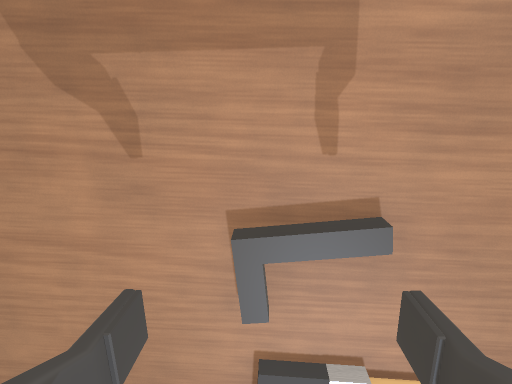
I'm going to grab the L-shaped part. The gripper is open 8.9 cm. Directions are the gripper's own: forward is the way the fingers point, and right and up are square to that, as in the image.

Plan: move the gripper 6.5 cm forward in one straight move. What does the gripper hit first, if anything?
The L-shaped part

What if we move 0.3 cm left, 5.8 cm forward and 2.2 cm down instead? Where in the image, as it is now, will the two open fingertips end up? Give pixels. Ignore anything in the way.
(186, 278) and (343, 279)

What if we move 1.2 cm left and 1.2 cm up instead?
(107, 283) and (365, 284)
